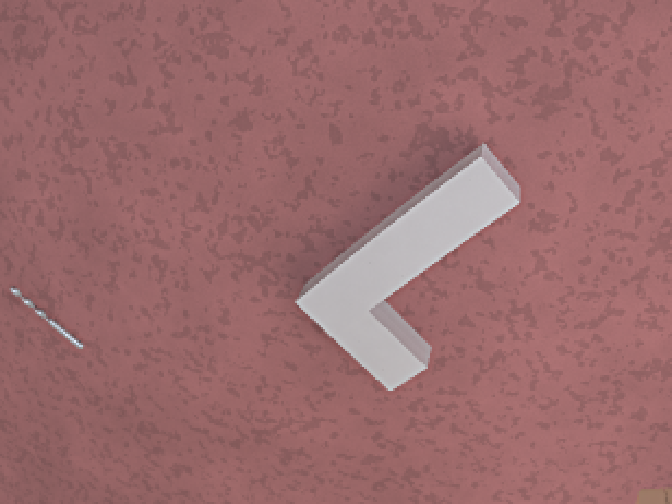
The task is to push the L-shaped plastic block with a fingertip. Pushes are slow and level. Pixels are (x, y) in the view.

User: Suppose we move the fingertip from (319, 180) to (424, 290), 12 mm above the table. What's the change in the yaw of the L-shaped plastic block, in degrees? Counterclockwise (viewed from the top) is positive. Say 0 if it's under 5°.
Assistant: -27
